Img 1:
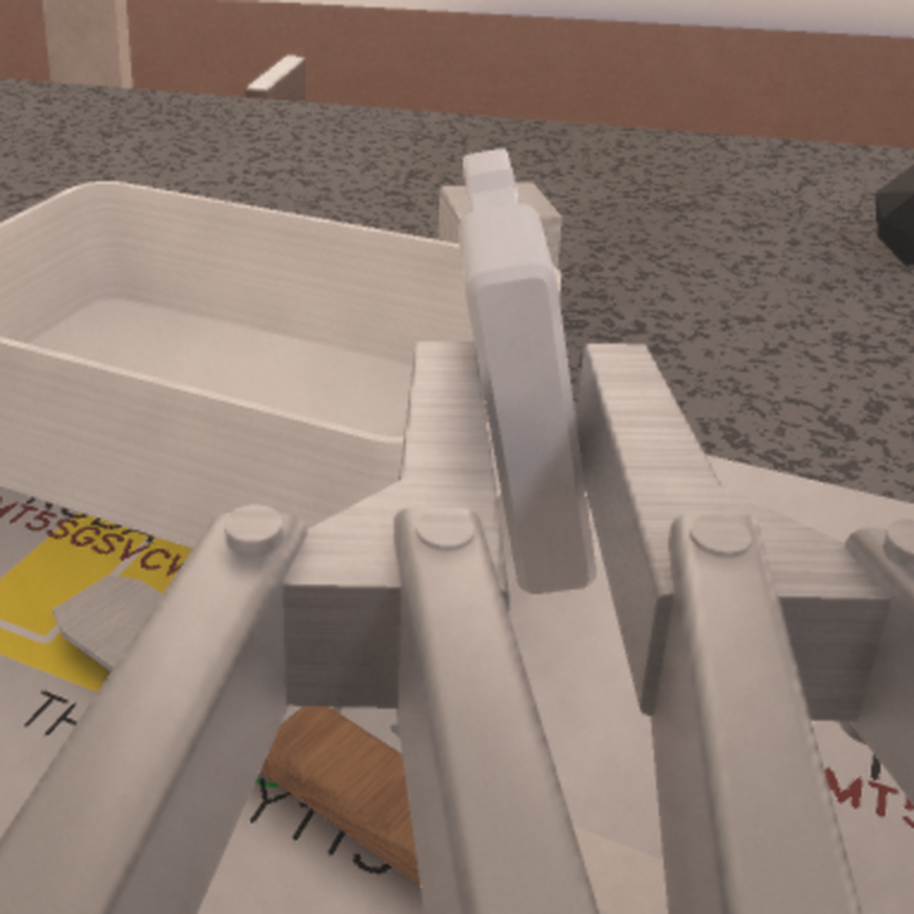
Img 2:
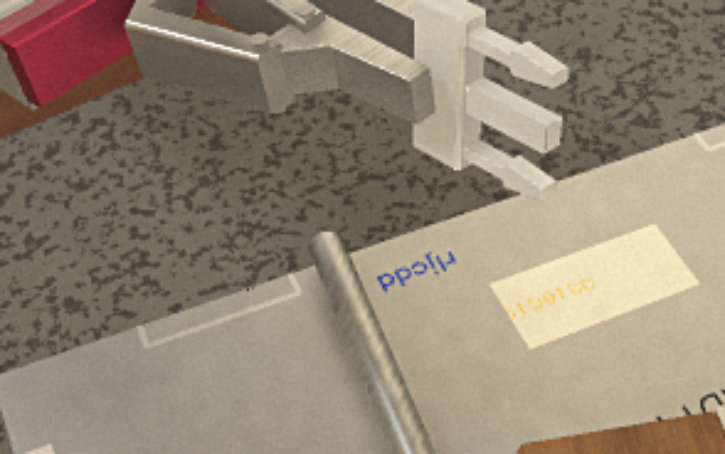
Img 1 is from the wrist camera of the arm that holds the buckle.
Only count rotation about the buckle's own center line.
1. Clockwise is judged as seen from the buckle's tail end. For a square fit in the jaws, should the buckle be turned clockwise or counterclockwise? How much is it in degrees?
12° clockwise
